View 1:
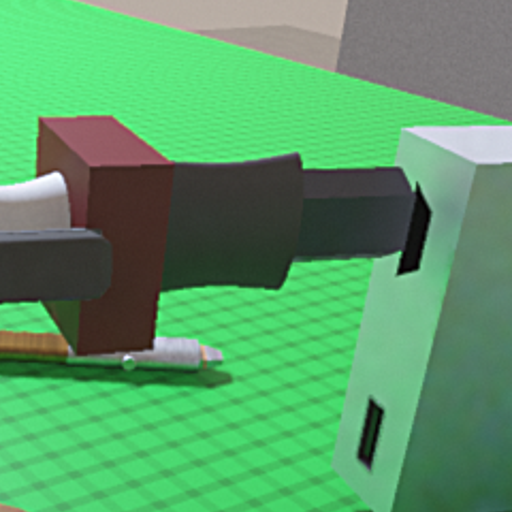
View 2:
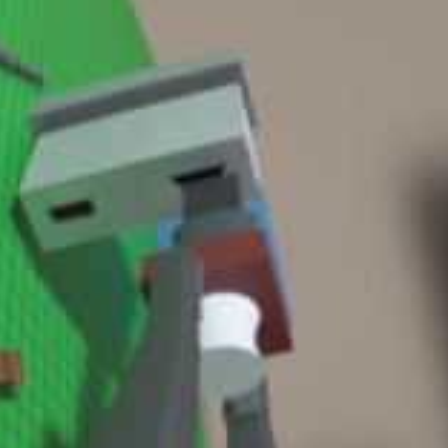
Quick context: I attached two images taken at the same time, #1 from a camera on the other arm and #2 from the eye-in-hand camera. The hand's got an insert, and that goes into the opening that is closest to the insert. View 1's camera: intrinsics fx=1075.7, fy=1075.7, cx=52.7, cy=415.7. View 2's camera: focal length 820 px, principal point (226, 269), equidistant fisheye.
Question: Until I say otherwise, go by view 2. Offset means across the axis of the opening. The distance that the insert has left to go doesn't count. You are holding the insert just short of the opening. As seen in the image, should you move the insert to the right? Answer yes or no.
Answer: No
